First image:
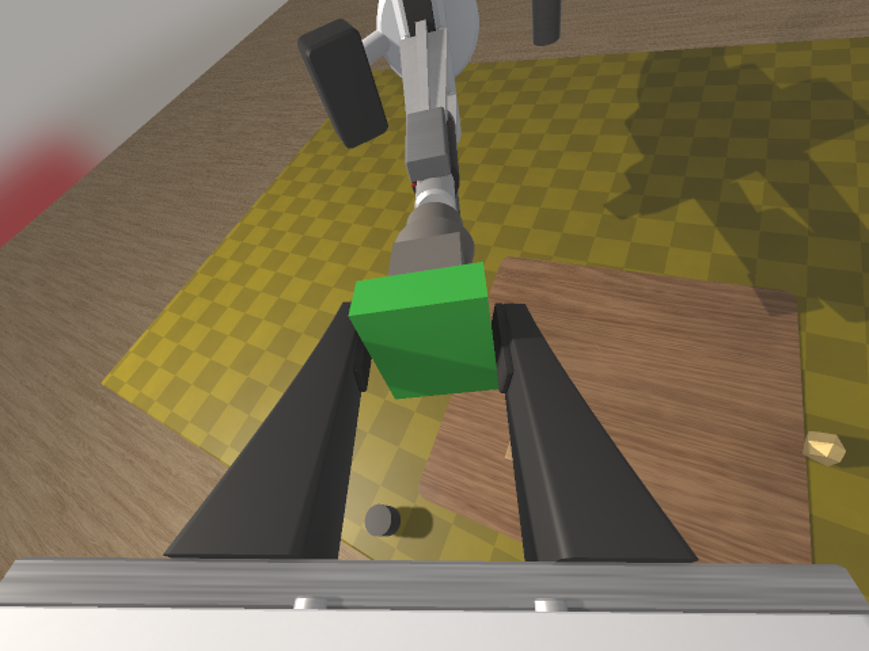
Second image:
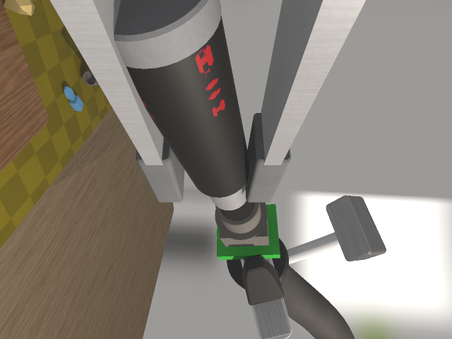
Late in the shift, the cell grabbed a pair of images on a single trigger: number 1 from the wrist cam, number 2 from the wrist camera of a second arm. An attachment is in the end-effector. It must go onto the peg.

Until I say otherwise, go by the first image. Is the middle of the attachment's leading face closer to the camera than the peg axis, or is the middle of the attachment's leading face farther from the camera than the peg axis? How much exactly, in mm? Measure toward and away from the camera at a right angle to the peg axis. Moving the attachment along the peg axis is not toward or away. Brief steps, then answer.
The first image: leading end at (434, 227), peg at (435, 210)
The second image: leading end at (236, 203), peg at (230, 193)
Let g be the gap along the axis, d the offset away from the first image's camera, and s the offset to the right in the first image
s ≈ -0.1 mm
In the first image it looks 6.2 mm out along the axis: 0.5 g + 0.86 d = 6.2
In the second image it looks 1.1 mm across the axis (right is positive): -0.99 d + 0.13 s = 1.1
Solving: g = 14.3 mm, d = -1.1 mm
=> 1.1 mm closer
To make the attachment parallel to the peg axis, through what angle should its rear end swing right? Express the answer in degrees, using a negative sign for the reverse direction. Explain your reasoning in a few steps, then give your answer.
Leading end at (434, 227)
50 mm back along its center line: (433, 330)
If it were straight, that would be at (433, 330)
The difference has a component of 0.1 px left
At about 3.65 px/mm, that's 0.1 / 3.65 = 0.0 mm
Its rear end leans asin(0.0 / 50) = 0° that way
=> 0
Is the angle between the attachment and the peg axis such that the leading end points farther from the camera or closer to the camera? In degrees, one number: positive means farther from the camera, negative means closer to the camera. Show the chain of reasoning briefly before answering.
If it were straight, the attachment would be seen about 33° from end-on
It's seen about 33° from end-on
Its rear end leans 33 - 33 = 0°
=> 0
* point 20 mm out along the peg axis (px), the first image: (434, 239)
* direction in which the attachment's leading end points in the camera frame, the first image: [0.01, -0.75, 0.66]
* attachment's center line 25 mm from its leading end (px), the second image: (242, 219)
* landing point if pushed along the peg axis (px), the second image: (232, 192)
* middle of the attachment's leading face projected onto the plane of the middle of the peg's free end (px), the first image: (435, 207)
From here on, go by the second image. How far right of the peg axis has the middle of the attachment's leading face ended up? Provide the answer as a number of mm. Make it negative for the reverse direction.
1.1
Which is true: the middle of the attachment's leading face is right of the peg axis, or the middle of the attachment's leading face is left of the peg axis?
right
